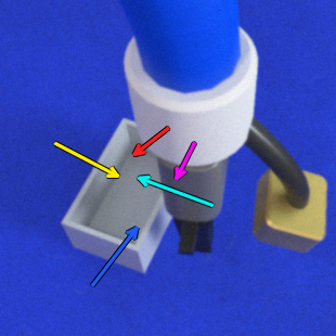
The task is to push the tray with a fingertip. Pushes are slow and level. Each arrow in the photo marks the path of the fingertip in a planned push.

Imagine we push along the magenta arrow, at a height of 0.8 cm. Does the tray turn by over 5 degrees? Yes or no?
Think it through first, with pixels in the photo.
The push goes from [194, 143] to [176, 177].
In the photo, it goes mostly down.
The center of mass is at [134, 196]. Projected to the push's height, it's at [135, 202].
The push's line passes right of the center of mass.
Pushing down, right of the center of mass, turns it clockwise.
Answer: Yes
